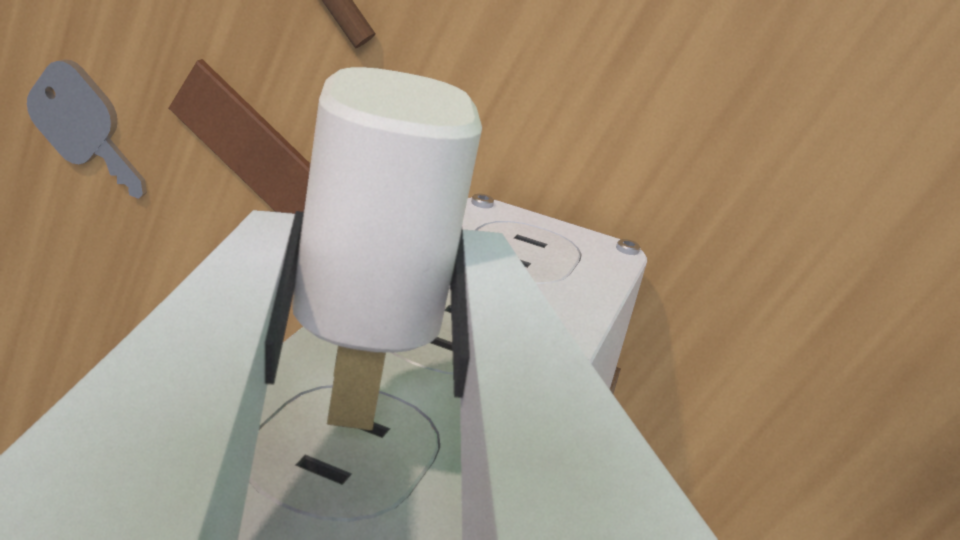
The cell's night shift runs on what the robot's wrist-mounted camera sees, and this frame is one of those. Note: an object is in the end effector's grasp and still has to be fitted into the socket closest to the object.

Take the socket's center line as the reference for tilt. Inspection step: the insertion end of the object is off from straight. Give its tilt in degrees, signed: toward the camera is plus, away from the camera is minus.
3°
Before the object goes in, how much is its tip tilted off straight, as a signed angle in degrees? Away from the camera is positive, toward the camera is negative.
-3°
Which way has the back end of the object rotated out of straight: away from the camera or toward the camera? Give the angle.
Away from the camera, 3°
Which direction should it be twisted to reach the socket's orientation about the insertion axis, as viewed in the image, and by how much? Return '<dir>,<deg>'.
clockwise,25
